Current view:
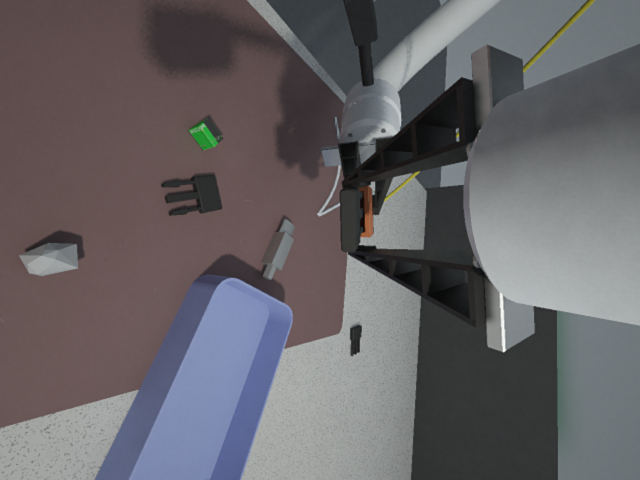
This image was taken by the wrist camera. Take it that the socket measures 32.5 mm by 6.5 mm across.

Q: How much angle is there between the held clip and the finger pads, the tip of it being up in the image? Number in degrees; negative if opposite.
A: 6
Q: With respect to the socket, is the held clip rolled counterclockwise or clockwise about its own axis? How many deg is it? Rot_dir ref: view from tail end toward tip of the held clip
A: 2° clockwise
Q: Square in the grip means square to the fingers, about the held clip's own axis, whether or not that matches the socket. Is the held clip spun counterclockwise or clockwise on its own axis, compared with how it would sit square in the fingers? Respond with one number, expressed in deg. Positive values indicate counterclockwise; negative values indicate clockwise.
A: -5
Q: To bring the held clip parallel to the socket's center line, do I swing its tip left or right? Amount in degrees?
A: 1° right
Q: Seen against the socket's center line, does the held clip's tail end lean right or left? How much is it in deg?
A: 1° right
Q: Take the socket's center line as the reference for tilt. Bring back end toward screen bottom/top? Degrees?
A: Toward screen top, 6°
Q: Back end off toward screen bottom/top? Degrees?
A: Toward screen bottom, 6°
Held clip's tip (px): (358, 212)
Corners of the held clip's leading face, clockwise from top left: (354, 192), (362, 192), (362, 231), (355, 231)
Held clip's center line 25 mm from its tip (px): (354, 216)
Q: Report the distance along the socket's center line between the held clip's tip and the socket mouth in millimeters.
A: Unclear when looking along the axis: probably 0 to 23 mm. A look from the side would help.
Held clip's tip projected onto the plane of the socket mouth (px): (360, 212)
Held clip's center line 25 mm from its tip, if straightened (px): (353, 212)
